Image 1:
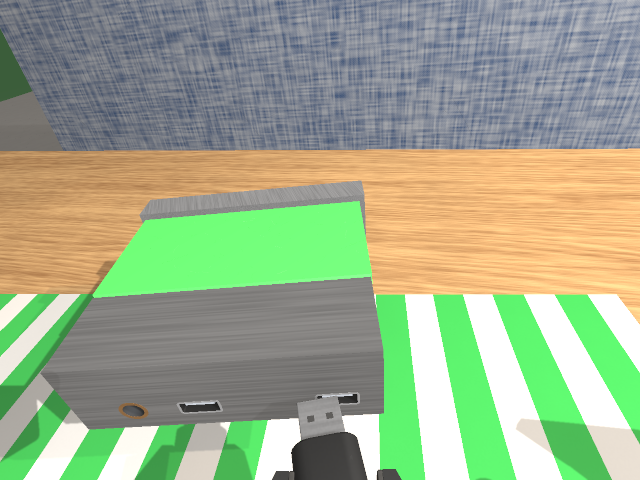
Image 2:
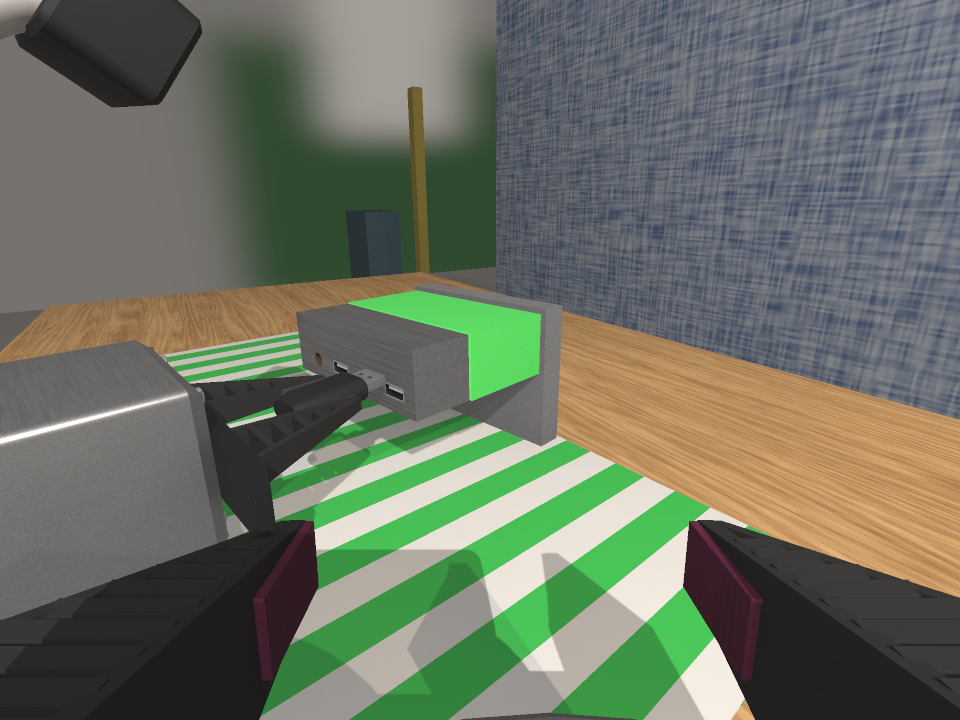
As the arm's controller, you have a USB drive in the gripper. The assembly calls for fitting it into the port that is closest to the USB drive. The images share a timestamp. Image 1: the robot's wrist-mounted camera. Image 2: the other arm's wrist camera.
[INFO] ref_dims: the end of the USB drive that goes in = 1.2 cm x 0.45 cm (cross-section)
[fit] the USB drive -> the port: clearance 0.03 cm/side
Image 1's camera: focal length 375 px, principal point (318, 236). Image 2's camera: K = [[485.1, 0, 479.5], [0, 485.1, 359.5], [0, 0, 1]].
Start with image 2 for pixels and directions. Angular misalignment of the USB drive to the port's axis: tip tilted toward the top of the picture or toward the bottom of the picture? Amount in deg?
up, 4.2°

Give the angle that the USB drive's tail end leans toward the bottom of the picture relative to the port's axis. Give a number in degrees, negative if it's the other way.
4.2

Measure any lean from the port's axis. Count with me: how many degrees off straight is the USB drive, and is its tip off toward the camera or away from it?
8.6 degrees, away from the camera.

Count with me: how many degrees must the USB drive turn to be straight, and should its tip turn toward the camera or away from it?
8.6 degrees, toward the camera.

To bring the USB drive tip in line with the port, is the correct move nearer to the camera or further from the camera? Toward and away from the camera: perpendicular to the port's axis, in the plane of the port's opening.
nearer

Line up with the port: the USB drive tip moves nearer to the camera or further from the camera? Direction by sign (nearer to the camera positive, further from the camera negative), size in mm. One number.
2.2

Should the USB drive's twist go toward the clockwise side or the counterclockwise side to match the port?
counterclockwise
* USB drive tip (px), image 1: (317, 402)
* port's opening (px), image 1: (337, 399)
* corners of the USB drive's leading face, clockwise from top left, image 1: (296, 402), (337, 394), (337, 403), (297, 410)
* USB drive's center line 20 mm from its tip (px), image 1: (330, 476)
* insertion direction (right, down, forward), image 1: [0.00, -0.57, 0.82]
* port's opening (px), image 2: (394, 391)
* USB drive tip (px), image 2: (375, 376)
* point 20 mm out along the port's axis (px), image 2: (353, 405)
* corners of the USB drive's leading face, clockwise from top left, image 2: (365, 368), (385, 375), (385, 385), (366, 378)
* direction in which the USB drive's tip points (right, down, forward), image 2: [0.57, -0.27, 0.78]
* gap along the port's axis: 5.1 mm
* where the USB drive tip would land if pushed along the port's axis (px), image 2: (385, 373)
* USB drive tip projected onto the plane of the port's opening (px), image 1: (317, 387)

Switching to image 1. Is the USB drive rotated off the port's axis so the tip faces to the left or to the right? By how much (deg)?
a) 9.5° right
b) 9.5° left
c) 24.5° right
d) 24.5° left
b

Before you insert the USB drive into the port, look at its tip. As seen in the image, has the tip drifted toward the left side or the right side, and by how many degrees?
The left side, 9.5 degrees
